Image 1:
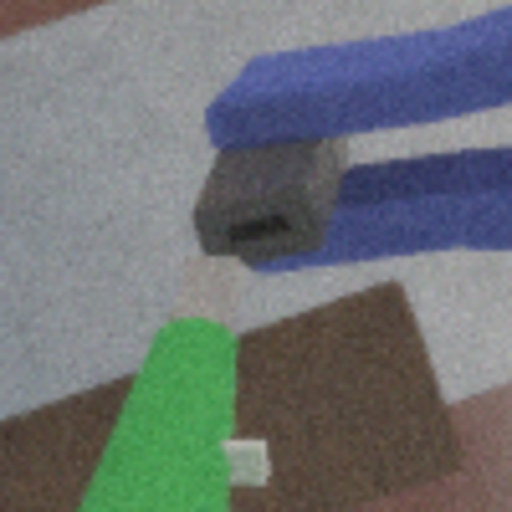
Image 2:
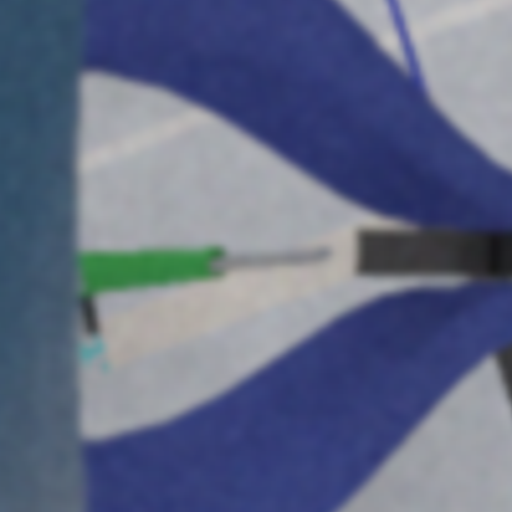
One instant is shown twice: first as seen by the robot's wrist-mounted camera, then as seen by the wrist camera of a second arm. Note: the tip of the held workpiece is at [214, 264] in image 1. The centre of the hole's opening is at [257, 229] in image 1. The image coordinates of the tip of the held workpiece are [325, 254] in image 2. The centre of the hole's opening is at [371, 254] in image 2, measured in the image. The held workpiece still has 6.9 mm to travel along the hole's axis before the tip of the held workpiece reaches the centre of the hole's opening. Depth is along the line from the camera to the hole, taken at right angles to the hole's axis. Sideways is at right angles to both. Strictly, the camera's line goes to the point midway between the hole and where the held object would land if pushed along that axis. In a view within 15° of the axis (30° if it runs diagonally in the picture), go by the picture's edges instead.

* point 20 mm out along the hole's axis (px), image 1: [226, 316]
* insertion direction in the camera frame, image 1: [-0.02, -0.27, 0.96]
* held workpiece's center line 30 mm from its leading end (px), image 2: [111, 271]
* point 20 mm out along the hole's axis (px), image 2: [217, 253]
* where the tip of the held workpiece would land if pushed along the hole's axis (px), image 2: [380, 254]
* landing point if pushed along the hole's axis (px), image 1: [225, 236]

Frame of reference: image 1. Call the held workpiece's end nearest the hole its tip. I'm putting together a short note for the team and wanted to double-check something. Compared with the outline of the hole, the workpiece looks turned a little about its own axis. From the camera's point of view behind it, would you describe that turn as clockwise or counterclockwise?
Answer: Clockwise

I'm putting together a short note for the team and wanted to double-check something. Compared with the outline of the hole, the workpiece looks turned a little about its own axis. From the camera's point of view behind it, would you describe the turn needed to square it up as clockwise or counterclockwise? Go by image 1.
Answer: Counterclockwise

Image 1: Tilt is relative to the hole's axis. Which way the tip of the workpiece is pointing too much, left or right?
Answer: It points too much to the left.

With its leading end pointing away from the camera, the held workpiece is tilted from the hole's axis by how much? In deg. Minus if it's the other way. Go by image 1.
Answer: -3

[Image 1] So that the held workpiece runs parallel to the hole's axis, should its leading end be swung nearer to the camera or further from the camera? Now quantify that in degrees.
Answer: further, 3°

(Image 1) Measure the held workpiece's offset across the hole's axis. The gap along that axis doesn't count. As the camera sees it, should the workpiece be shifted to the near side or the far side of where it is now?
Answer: the near side

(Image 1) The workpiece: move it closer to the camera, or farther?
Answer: Closer

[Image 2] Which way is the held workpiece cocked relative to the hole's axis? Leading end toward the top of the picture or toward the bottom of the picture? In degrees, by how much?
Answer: up, 5°
